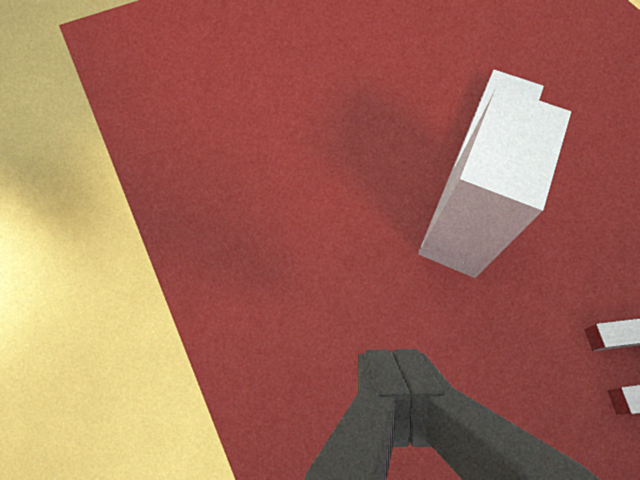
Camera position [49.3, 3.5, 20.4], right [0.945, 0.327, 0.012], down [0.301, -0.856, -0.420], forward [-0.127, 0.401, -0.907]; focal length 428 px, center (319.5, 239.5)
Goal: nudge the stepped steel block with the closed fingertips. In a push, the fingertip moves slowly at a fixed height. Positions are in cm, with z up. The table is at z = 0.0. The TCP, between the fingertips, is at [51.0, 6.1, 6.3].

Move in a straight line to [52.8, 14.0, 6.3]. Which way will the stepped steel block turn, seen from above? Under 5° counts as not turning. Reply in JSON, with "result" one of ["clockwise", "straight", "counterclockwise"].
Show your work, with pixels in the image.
The push goes from [391, 371] to [489, 185].
In the image, it goes mostly up.
The center of mass is at [487, 177]. Projected to the push's height, it's at [517, 132].
The push's line passes through the center of mass.
Pushing up, through the center of mass, slides it with almost no turn.
Answer: {"result": "straight"}

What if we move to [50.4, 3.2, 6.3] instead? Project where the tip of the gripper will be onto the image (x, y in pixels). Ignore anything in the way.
[346, 460]

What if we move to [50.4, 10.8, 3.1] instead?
[395, 271]
